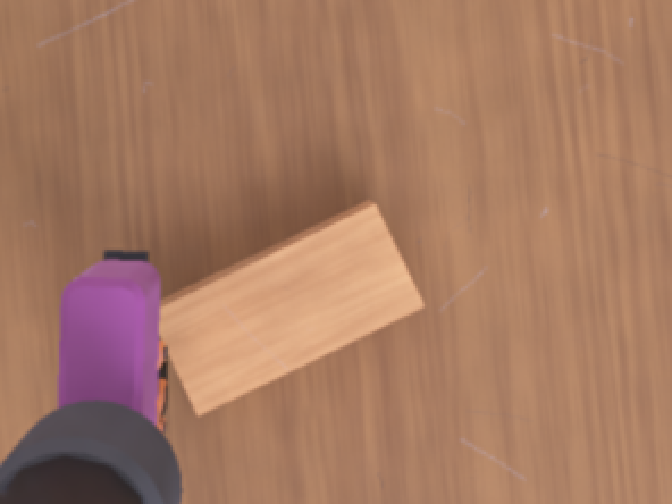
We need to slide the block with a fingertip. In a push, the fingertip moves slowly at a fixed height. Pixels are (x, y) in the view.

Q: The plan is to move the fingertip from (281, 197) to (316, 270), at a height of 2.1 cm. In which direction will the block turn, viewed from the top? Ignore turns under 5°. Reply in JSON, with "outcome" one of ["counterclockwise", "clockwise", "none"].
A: {"outcome": "clockwise"}
